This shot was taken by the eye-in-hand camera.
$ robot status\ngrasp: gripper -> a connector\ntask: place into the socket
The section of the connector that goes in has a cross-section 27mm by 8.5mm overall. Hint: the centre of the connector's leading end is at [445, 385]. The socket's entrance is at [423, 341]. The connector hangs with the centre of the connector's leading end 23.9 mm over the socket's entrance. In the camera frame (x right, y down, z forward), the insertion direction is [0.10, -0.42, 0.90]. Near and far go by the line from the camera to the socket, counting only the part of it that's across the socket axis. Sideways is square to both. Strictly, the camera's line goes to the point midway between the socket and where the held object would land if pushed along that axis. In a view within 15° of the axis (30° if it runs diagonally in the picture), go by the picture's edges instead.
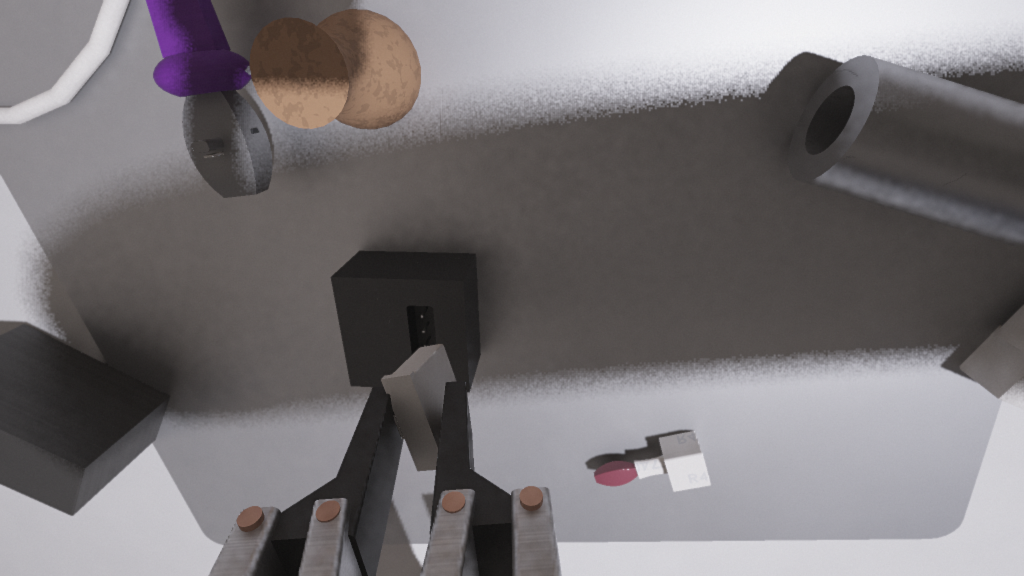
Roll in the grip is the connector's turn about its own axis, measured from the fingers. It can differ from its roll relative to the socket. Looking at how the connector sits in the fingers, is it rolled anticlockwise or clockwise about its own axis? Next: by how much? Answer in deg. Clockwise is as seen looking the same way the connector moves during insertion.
Anticlockwise, 13.8 degrees
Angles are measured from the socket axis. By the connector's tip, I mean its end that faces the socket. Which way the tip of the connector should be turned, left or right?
It should be turned to the left.
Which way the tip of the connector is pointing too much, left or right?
It points too much to the right.
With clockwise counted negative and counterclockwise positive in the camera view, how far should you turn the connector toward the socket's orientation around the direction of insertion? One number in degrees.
-17.8°
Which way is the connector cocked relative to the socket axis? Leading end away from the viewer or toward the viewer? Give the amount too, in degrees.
Away, 0.8 degrees
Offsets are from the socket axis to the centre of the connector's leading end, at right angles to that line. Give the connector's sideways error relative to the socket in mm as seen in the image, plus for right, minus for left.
+12.3 mm
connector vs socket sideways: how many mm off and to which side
12.3 mm, right
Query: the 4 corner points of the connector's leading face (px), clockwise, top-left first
[418, 347], [443, 342], [471, 422], [447, 425]
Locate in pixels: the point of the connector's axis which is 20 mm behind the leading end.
[415, 423]
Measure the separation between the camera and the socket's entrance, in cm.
17.4 cm
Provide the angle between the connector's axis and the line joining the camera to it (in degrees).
38.4 degrees
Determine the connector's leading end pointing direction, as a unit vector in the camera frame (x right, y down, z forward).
[0.28, -0.32, 0.91]
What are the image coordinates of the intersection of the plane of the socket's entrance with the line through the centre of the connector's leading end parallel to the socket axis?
[460, 344]
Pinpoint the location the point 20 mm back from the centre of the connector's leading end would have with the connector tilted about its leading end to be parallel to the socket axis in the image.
[428, 430]
